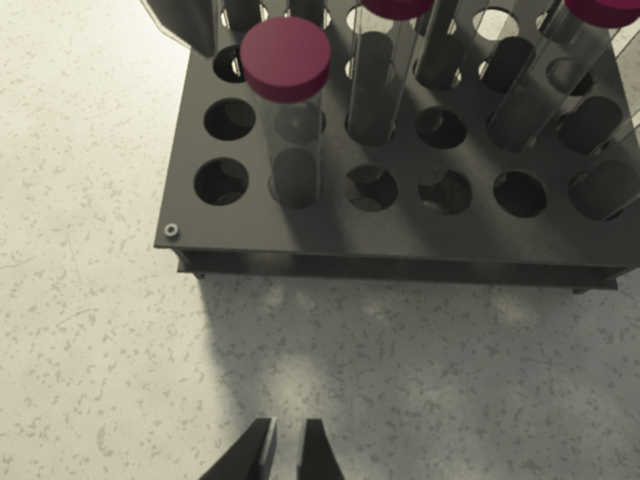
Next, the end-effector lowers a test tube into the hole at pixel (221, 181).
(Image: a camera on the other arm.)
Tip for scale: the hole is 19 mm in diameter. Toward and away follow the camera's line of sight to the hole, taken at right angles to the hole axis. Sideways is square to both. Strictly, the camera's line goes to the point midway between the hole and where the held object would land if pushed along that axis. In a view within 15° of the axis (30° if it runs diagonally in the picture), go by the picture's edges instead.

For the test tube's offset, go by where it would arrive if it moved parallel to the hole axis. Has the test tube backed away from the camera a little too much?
Yes

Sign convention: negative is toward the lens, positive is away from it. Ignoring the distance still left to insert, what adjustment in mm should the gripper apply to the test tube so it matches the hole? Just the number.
-14

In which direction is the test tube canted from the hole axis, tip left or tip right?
Right

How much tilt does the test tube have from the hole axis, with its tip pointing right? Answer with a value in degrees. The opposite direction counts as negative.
11
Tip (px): (210, 55)
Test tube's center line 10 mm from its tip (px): (194, 25)
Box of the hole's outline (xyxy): [193, 157, 249, 206]
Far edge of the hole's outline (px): (214, 158)
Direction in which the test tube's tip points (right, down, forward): [0.18, 0.35, 0.92]
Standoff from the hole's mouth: 40 mm
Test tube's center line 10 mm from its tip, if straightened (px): (202, 24)
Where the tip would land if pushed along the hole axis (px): (235, 140)
